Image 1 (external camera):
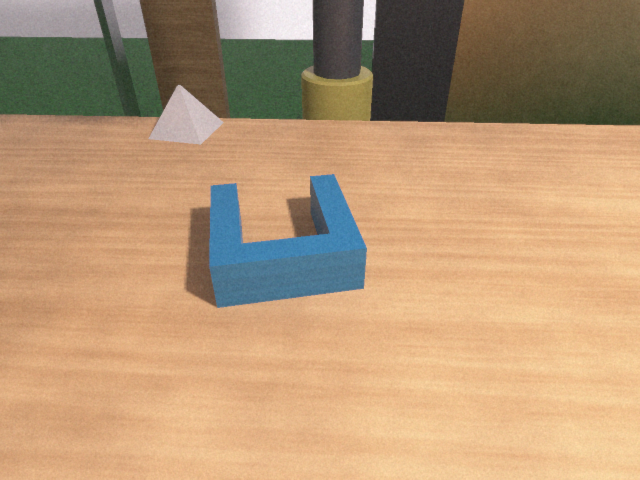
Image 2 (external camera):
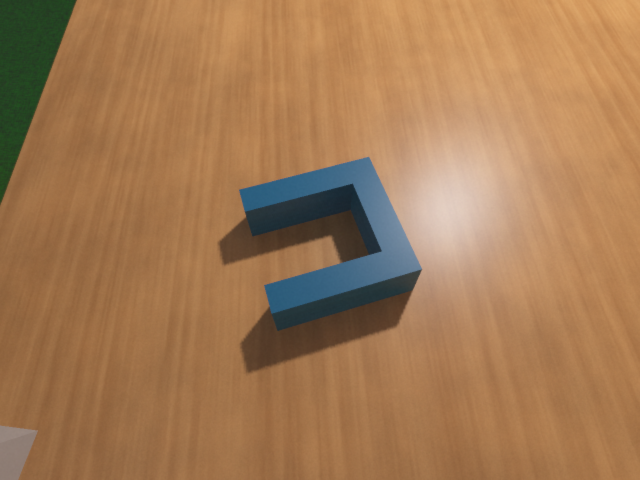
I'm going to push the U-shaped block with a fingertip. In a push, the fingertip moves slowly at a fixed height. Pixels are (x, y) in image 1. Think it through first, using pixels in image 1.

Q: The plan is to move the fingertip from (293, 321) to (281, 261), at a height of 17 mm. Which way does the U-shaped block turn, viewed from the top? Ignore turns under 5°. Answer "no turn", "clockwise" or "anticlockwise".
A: Center of mass: (283, 240)
Looking along the push, its line passes 4 mm left of the center of mass.
That leaves almost no lever to turn it.
Answer: no turn
